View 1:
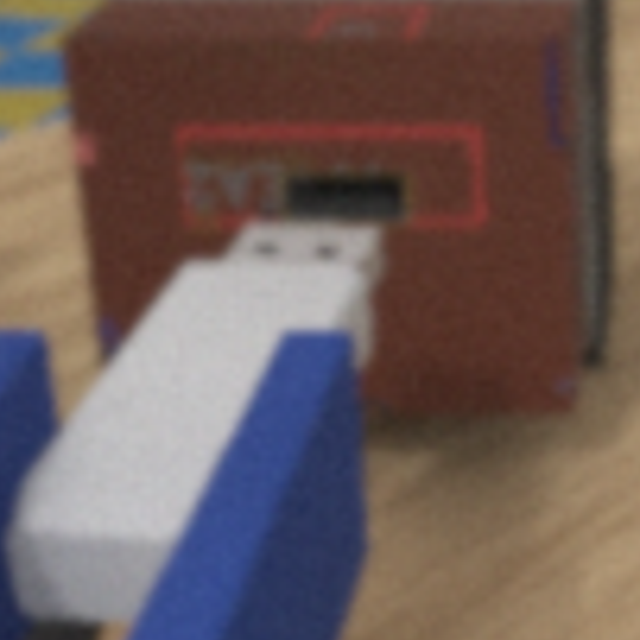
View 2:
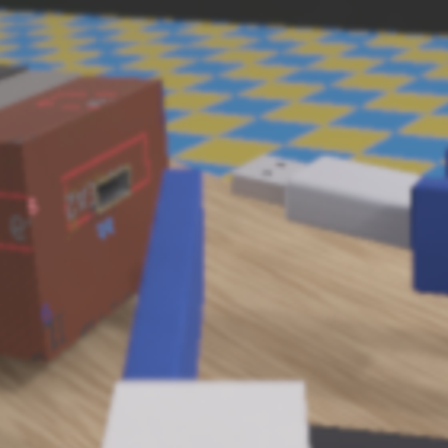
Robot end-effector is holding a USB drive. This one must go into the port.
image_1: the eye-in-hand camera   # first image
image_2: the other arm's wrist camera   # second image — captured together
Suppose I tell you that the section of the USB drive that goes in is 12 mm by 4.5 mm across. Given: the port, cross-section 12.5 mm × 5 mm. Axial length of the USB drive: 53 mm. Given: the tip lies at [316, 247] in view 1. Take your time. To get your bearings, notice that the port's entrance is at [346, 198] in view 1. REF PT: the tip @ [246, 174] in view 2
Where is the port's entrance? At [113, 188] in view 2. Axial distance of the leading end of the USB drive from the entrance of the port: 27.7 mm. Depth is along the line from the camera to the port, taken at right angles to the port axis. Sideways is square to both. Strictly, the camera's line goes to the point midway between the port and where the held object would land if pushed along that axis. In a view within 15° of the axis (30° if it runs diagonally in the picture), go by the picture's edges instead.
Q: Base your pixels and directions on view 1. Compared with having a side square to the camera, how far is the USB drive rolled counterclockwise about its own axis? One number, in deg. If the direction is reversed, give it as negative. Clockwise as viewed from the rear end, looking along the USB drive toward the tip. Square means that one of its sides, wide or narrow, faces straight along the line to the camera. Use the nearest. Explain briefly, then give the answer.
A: Across its tip, its midline runs from [251, 244] to [382, 249]
Square to the camera, that would run from [258, 211] to [374, 282]
So it's rolled about 34° counterclockwise
So: 34

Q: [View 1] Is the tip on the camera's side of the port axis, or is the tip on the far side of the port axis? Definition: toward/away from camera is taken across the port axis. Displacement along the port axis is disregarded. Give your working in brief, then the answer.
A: View 1: tip at [316, 247], port at [346, 198]
View 2: tip at [246, 174], port at [113, 188]
Let g be the gap along the axis, d the offset away from view 1's camera, and s the offset to the right in view 1
s ≈ -0.3 mm
In view 1 it looks 5.1 mm out along the axis: 0.35 g + 0.94 d = 5.1
In view 2 it looks 24.1 mm out along the axis: 0.86 g - 0.08 d + 0.5 s = 24.1
Solving: g = 27.7 mm, d = -4.9 mm
So: camera's side

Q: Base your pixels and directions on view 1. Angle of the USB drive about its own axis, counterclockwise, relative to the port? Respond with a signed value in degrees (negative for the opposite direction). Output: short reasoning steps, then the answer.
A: Across its tip, its midline runs from [251, 244] to [382, 249]
Matched to the port, that would run from [251, 244] to [382, 249]
So it's rolled about 0°
So: 0

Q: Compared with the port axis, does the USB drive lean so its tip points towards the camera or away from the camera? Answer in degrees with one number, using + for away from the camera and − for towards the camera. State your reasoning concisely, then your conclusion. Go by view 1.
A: If it were straight, the USB drive would be seen about 22° from end-on
It's seen about 30° from end-on
Its rear end leans 30 - 22 = 8° away from the camera, so its tip points towards the camera
So: -8
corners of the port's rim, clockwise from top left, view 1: [284, 175], [405, 175], [408, 221], [288, 221]
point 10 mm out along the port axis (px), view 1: [330, 229]
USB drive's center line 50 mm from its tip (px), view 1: [123, 552]
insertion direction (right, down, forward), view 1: [0.00, -0.39, 0.92]
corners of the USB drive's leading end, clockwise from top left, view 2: [230, 171], [262, 154], [261, 176], [230, 195]
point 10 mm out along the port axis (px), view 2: [159, 192]
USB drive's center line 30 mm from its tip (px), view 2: [396, 208]
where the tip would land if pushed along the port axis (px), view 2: [117, 163]
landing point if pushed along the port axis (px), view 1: [364, 157]
